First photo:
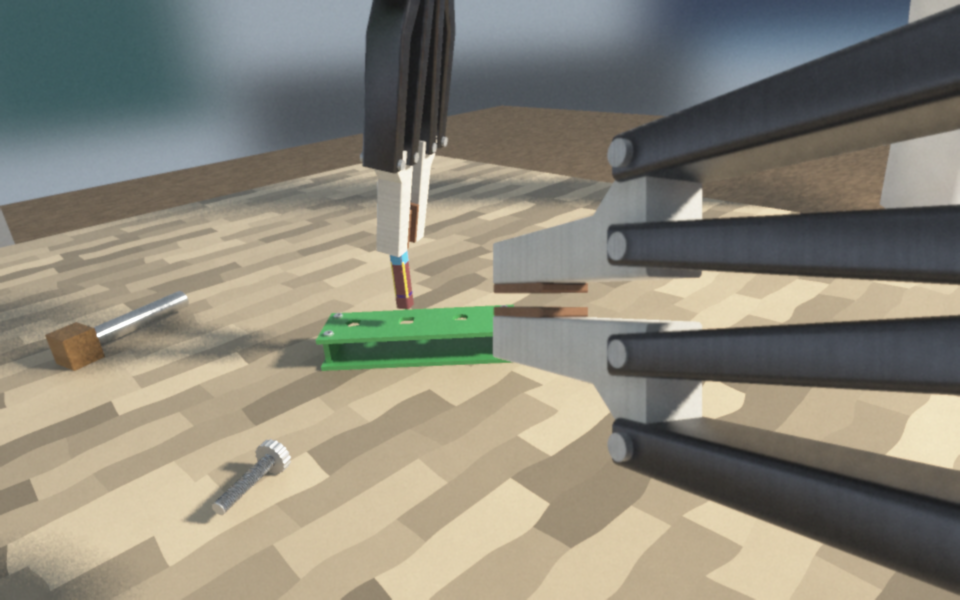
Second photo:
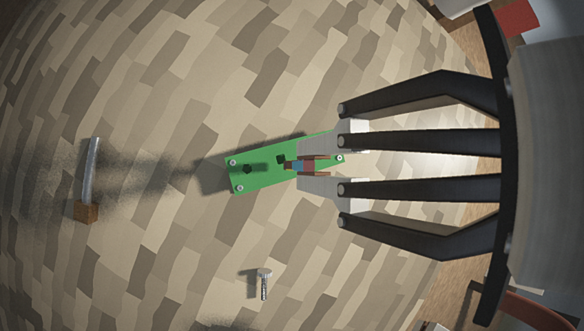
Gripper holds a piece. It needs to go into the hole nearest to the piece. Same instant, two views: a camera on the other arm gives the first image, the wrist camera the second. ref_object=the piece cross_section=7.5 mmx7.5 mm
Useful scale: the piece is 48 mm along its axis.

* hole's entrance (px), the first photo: (406, 320)
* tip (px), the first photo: (405, 306)
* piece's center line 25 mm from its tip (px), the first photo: (399, 261)
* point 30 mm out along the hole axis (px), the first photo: (399, 268)
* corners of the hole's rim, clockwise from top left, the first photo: (400, 317), (414, 316), (412, 323), (398, 323)
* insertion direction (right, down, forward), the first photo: [0.07, 0.91, 0.41]
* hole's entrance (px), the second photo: (280, 159)
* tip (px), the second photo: (288, 165)
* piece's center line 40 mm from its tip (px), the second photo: (304, 165)
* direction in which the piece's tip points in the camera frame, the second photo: [-0.28, 0.00, 0.96]
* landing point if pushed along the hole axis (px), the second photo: (284, 165)
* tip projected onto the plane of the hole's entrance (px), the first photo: (407, 324)
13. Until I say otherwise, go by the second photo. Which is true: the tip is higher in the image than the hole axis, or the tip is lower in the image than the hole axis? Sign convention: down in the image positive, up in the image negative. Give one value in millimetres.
5.3
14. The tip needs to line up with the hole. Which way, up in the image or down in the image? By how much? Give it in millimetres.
up, 5.3 mm
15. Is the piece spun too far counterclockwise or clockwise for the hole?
Clockwise
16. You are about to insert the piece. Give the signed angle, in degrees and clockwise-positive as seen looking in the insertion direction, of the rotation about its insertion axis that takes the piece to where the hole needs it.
-16°
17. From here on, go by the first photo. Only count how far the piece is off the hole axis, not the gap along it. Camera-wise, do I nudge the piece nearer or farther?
farther
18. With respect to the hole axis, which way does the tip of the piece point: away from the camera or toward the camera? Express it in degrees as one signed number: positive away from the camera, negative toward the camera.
0
